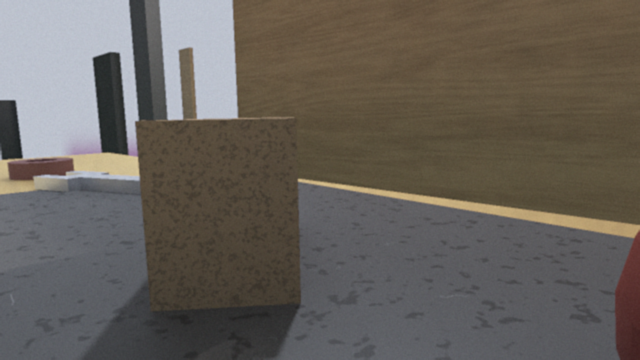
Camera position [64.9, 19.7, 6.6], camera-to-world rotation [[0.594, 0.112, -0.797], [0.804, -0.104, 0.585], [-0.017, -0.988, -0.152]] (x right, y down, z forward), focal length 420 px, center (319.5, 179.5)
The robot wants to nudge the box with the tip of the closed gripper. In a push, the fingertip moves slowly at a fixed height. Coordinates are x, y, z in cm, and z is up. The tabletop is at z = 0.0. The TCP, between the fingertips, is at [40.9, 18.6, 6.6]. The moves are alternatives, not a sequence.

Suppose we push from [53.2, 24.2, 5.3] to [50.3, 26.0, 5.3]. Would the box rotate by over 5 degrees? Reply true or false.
false

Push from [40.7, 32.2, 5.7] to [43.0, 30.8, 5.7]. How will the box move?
It slides along with almost no turn.

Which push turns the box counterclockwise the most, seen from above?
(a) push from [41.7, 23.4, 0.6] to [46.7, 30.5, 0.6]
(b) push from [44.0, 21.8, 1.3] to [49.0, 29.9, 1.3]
(b)

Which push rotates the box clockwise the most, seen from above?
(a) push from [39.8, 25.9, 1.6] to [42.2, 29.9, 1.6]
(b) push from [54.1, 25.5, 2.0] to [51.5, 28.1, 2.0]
(a)
